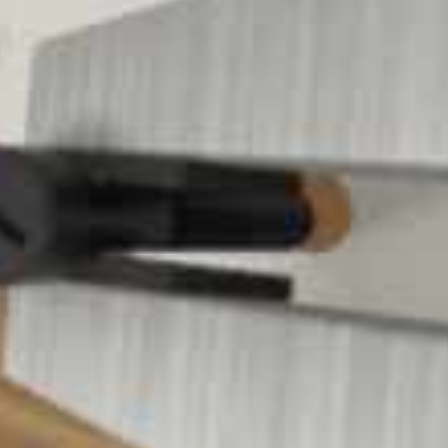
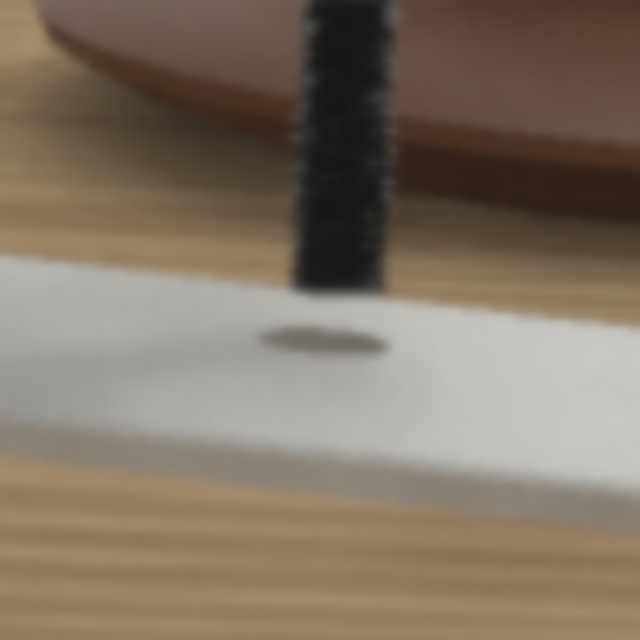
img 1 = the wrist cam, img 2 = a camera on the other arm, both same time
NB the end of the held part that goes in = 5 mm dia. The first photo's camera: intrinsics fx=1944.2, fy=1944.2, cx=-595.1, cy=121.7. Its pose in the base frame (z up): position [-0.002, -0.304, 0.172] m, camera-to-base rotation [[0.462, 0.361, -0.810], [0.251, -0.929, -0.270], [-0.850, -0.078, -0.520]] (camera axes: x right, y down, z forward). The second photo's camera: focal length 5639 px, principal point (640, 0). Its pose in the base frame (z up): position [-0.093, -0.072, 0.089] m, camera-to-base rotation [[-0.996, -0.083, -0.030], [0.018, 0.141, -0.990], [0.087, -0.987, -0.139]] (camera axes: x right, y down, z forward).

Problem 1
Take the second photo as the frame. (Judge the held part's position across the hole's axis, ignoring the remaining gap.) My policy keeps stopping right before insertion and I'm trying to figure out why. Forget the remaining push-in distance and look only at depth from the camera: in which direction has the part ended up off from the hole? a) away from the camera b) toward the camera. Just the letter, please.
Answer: a
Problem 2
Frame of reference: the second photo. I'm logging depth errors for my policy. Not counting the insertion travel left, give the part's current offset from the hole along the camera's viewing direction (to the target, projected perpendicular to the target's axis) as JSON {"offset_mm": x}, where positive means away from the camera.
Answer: {"offset_mm": 0.9}
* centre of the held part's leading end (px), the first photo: (287, 219)
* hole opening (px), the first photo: (314, 212)
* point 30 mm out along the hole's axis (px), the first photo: (47, 188)
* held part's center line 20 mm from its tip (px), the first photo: (118, 217)
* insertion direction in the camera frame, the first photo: [0.85, 0.08, 0.52]
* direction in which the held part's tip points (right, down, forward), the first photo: [0.84, 0.04, 0.54]
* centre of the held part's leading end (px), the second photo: (337, 290)
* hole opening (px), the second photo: (324, 341)
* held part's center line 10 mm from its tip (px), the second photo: (346, 80)
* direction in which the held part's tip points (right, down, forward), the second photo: [-0.05, 0.99, 0.11]
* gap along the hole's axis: 2.3 mm
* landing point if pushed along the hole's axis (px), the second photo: (333, 338)
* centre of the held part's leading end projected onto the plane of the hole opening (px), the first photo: (305, 221)
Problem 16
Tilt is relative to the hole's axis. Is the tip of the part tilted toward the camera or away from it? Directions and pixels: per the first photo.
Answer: away
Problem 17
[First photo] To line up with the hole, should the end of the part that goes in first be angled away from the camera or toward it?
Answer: toward
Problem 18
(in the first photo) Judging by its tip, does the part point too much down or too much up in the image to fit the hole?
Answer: up
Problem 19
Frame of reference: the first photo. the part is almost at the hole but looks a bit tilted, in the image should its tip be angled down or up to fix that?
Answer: its tip should be angled down.
